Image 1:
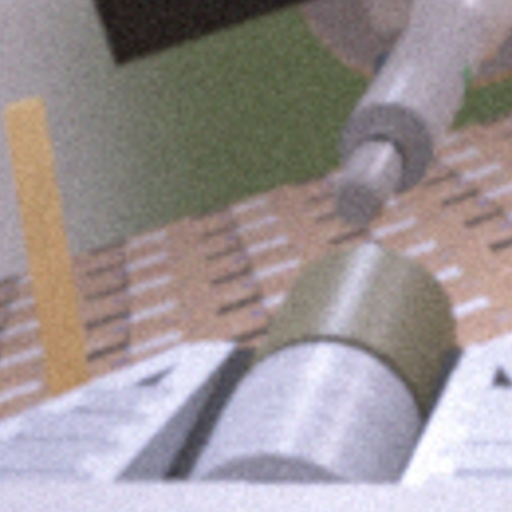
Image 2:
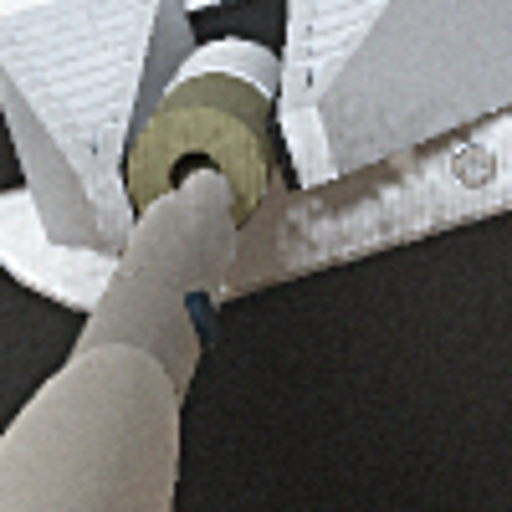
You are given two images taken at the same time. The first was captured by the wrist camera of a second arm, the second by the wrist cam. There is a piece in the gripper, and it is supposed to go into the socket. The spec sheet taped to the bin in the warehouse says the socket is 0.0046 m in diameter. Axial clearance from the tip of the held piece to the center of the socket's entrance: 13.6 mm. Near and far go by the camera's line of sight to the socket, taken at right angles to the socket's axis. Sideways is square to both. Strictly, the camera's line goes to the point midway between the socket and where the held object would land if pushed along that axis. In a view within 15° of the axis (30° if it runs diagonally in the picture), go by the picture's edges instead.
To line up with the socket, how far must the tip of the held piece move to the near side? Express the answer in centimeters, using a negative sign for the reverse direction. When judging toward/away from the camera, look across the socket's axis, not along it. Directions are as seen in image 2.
-0.44
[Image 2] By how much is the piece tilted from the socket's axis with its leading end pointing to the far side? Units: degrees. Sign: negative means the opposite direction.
-1.5
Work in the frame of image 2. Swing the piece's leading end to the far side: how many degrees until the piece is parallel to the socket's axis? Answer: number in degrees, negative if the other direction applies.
1.5
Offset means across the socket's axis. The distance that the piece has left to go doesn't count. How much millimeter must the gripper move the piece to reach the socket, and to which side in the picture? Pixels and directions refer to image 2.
1.4 mm to the left
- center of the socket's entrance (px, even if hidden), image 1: (368, 330)
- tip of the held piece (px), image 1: (356, 204)
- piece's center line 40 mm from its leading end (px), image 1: (452, 29)
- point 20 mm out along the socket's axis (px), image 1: (424, 194)
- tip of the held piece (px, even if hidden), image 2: (207, 190)
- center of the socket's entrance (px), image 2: (195, 176)
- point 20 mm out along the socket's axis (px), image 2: (154, 260)
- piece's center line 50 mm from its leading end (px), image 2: (72, 504)
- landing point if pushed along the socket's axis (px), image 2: (231, 139)
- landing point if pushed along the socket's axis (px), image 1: (309, 299)
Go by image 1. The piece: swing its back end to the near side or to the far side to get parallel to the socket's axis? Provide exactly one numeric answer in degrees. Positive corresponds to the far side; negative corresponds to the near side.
-1.1
